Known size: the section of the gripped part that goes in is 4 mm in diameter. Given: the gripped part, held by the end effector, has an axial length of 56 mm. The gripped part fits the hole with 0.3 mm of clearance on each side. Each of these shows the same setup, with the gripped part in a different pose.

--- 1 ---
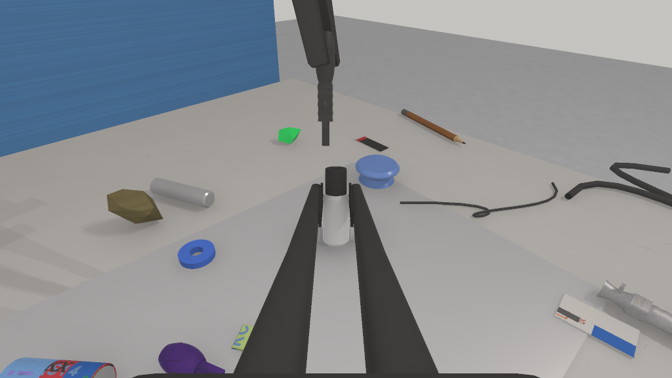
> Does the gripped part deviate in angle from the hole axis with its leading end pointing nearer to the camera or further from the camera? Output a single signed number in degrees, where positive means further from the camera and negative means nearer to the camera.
0.0
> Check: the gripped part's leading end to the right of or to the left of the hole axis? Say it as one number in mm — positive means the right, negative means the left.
-5.4
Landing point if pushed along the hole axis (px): (325, 167)
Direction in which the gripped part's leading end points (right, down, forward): [0.00, 0.96, 0.27]

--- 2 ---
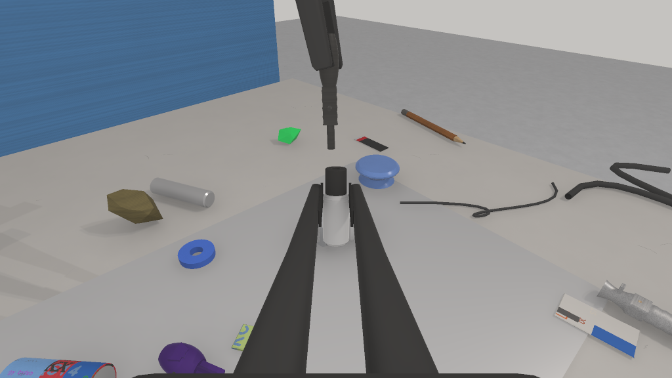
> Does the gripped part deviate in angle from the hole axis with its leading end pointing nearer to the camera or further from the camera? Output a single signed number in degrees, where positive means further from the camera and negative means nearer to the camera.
3.9
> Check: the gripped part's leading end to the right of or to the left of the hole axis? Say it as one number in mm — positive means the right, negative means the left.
-2.5
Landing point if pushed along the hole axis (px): (331, 168)
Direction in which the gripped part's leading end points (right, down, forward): [0.03, 0.94, 0.33]

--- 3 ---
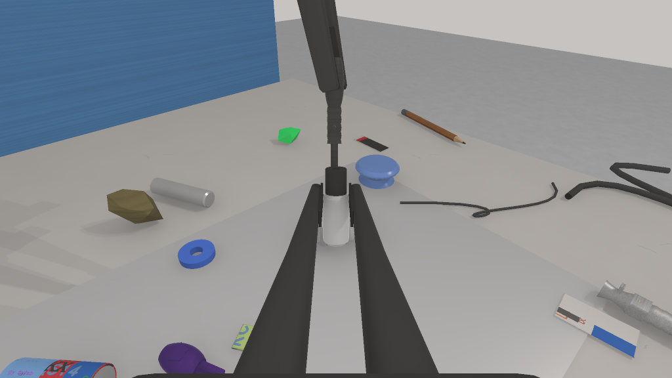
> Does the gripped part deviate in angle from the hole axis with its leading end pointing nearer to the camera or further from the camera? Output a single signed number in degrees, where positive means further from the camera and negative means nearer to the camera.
0.0
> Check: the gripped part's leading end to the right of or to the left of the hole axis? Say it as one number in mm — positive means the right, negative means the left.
-0.9
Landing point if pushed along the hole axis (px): (334, 166)
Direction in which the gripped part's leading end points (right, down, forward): [0.00, 0.96, 0.27]

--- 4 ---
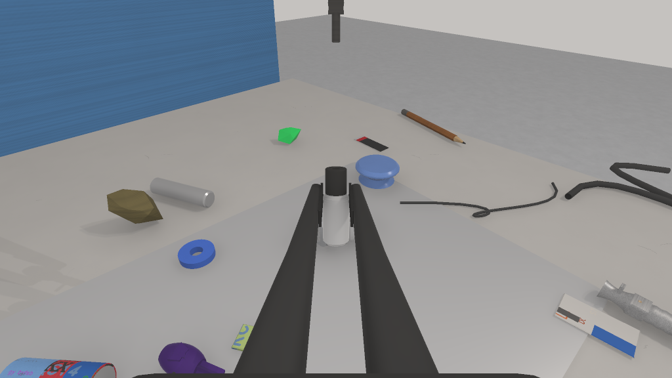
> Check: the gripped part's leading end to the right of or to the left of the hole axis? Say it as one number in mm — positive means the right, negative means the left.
0.0
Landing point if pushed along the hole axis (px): (335, 168)
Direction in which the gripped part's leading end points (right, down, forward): [0.00, 0.96, 0.27]

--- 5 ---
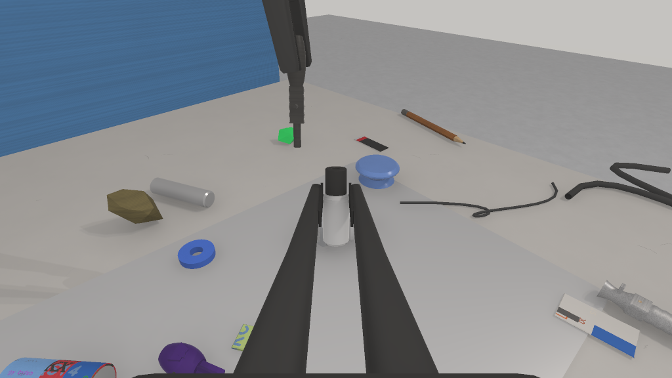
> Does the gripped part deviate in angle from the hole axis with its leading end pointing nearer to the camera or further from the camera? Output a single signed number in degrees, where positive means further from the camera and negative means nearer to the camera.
-0.9
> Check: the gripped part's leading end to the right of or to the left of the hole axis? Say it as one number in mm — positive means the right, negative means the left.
-20.7
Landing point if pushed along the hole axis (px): (297, 166)
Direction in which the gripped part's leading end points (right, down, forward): [-0.01, 0.97, 0.25]

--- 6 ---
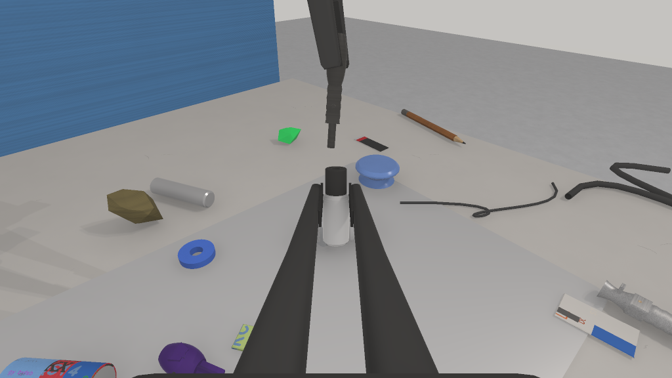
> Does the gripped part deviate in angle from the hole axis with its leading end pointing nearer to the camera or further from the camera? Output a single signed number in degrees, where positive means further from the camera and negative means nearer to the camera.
-0.3
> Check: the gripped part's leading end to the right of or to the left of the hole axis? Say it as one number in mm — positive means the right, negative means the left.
-2.7
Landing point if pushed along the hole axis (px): (331, 168)
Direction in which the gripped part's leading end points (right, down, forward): [-0.07, 0.96, 0.26]

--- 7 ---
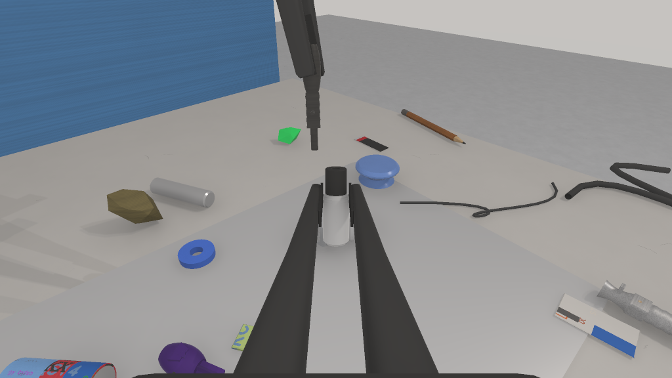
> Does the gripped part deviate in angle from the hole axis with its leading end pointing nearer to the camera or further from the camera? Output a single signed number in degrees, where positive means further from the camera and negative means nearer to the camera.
4.5
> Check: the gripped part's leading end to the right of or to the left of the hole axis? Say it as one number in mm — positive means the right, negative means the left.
-11.7
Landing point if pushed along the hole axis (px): (314, 162)
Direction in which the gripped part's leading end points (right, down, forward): [0.02, 0.94, 0.34]

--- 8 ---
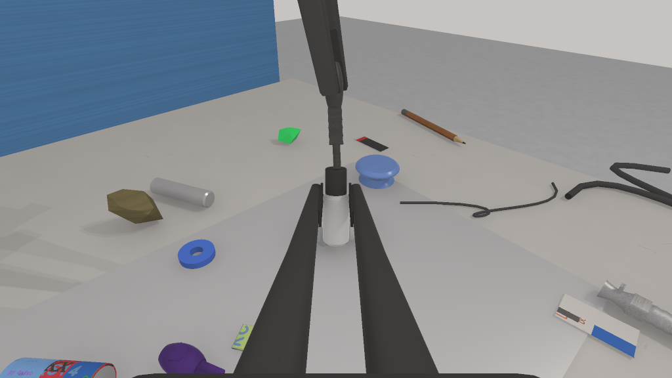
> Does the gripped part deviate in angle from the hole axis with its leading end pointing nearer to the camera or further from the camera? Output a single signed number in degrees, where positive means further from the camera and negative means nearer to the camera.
-17.6
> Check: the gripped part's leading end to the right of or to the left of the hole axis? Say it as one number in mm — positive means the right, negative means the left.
0.7
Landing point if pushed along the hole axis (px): (337, 169)
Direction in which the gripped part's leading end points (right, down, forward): [0.04, 1.00, -0.04]
